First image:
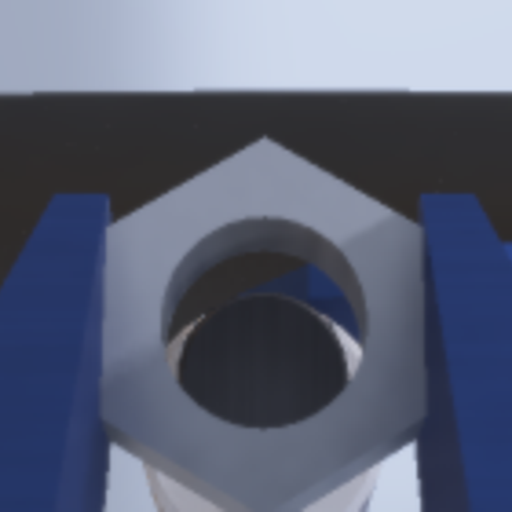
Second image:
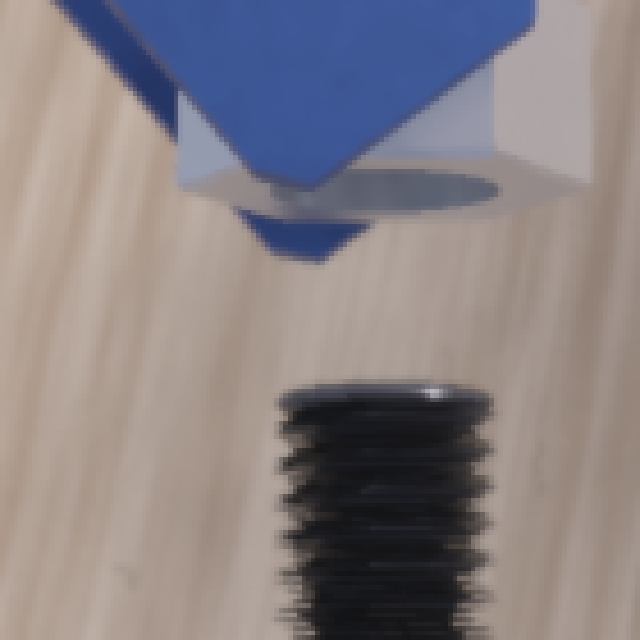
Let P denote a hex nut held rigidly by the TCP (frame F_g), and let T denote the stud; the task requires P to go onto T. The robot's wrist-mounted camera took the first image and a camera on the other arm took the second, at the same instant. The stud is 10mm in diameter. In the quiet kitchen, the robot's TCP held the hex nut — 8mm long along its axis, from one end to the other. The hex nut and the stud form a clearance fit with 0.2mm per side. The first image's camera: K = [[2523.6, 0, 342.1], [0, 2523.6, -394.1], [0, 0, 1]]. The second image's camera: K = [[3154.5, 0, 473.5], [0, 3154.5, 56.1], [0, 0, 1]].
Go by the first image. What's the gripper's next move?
It's lined up and straight, so slide it straight on.
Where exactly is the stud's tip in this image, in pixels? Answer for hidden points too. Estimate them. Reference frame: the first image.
(263, 378)
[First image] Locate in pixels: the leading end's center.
(263, 349)
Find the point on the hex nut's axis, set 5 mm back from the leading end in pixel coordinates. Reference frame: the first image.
(263, 333)
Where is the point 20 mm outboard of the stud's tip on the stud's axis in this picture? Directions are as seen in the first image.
(264, 312)
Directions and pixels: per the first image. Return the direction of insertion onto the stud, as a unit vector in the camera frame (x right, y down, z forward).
[-0.03, 0.44, 0.90]
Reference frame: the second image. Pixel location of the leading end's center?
(385, 191)
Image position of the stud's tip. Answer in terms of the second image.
(384, 394)
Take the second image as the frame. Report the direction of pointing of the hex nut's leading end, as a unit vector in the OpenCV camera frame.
[0.01, 0.97, -0.23]
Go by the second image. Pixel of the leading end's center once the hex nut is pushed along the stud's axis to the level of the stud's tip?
(385, 394)
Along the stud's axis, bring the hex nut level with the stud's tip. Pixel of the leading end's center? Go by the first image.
(263, 377)
